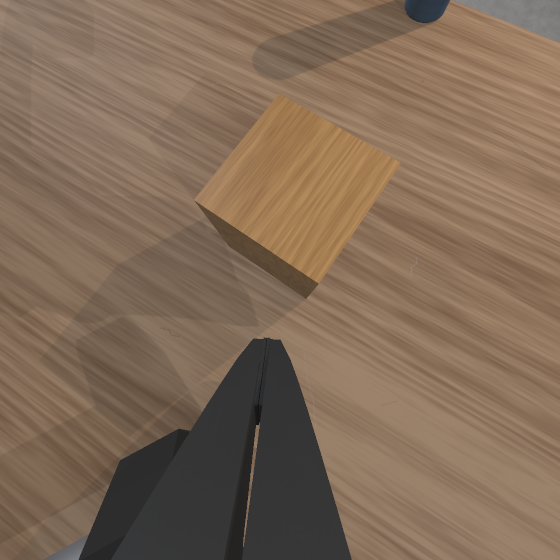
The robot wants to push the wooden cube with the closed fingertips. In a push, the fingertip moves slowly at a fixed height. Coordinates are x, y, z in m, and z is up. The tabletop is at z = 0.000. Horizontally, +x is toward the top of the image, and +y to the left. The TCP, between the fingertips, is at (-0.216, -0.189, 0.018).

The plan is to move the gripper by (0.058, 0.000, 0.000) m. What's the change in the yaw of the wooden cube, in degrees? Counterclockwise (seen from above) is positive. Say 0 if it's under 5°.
-11

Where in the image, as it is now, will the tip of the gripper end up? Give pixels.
(267, 243)

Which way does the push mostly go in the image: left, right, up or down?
up
